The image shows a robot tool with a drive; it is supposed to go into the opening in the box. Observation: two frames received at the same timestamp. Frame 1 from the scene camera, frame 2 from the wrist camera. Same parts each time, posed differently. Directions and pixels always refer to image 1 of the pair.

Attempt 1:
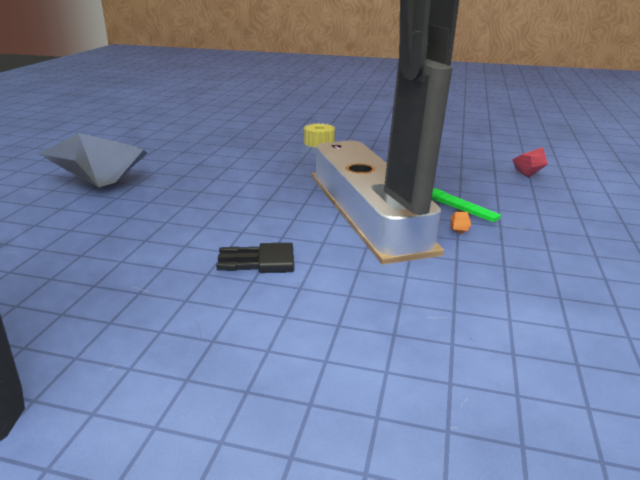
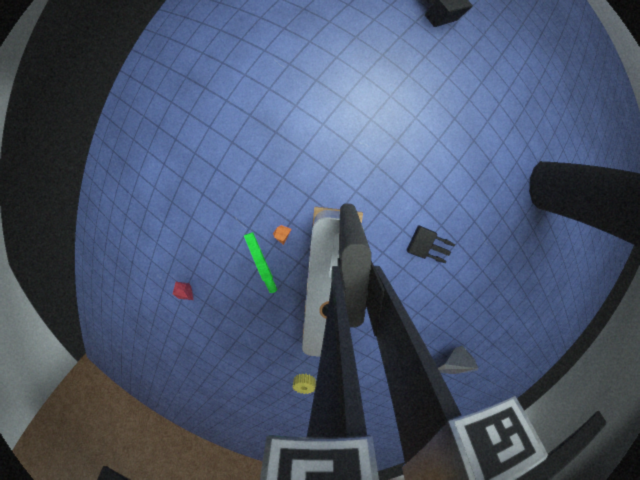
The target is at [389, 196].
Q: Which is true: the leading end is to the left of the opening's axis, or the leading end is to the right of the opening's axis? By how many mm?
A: right, 10.7 mm
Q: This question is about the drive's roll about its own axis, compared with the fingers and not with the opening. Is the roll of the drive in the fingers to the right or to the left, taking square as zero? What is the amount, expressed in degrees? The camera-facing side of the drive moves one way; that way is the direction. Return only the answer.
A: 0.0 degrees
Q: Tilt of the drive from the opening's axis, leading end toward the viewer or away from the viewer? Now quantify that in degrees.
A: toward, 0.9 degrees

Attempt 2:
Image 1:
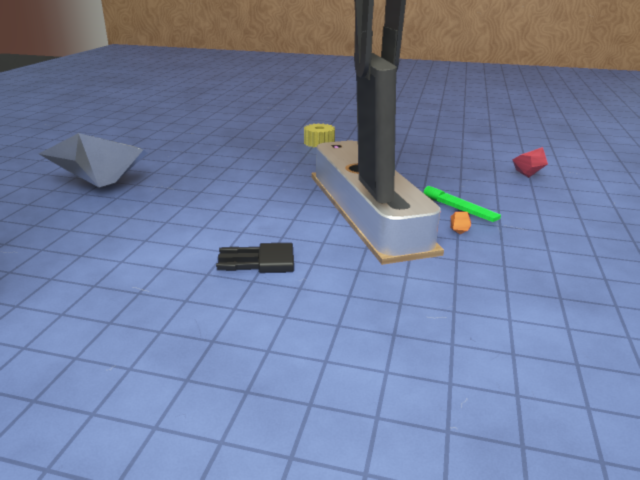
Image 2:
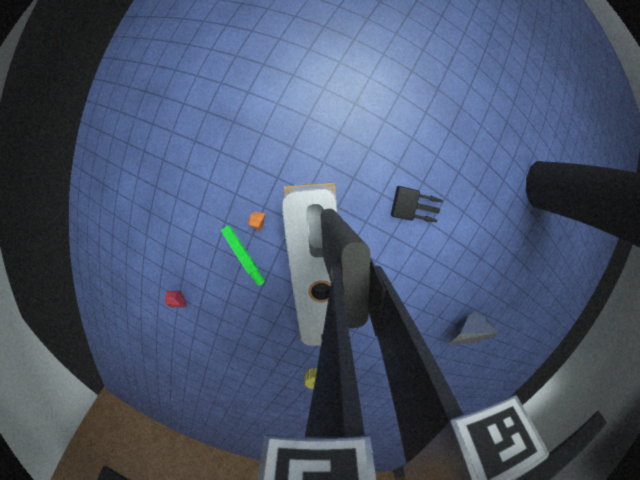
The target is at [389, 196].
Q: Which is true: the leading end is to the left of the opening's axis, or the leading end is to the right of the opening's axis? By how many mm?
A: left, 10.0 mm
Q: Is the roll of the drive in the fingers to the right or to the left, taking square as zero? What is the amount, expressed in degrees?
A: right, 3.5 degrees
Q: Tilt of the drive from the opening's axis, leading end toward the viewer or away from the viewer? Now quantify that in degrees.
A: away, 5.0 degrees

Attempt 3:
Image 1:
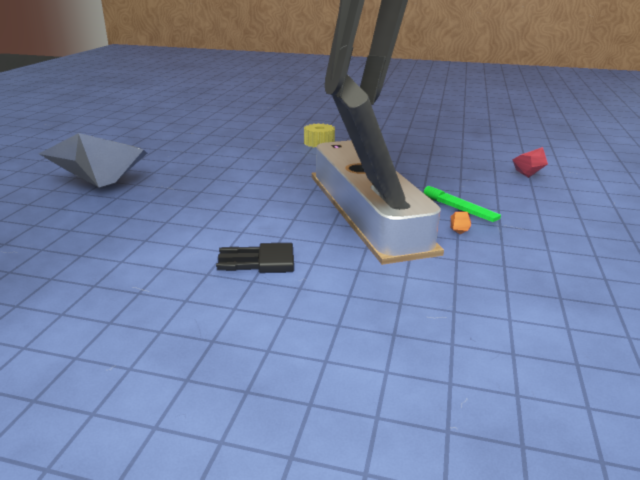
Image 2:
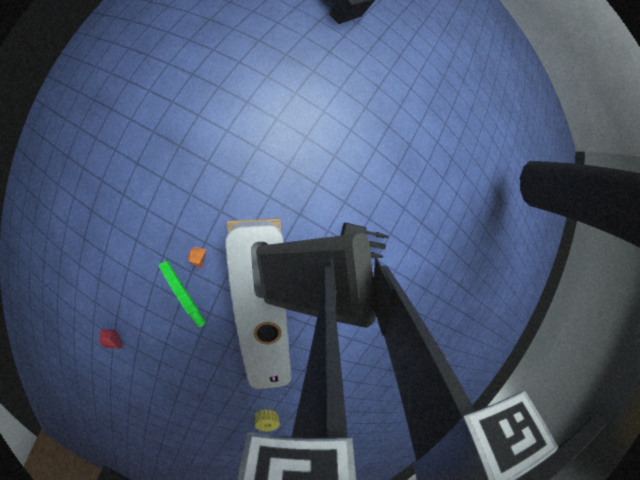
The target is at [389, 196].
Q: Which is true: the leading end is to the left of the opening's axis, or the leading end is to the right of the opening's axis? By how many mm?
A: left, 3.4 mm
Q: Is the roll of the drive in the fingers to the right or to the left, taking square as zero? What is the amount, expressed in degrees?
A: right, 10.6 degrees
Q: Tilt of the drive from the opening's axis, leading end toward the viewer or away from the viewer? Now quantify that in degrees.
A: away, 25.6 degrees
